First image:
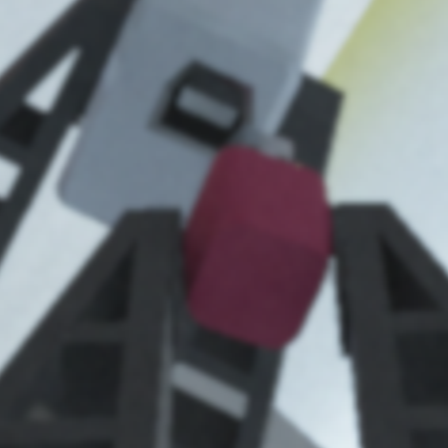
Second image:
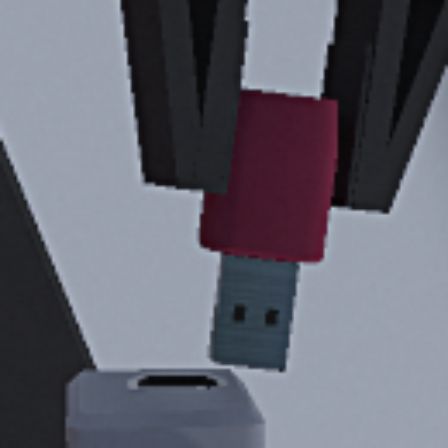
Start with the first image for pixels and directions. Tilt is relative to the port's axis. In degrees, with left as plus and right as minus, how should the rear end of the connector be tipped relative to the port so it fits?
+8.1°
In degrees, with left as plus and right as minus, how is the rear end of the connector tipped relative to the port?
-8.1°
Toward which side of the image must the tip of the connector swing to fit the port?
Right
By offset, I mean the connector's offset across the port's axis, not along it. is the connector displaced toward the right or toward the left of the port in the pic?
toward the right
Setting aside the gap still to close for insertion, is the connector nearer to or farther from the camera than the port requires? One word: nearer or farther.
farther
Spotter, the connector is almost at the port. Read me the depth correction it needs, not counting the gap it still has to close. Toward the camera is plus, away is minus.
+2.6 mm
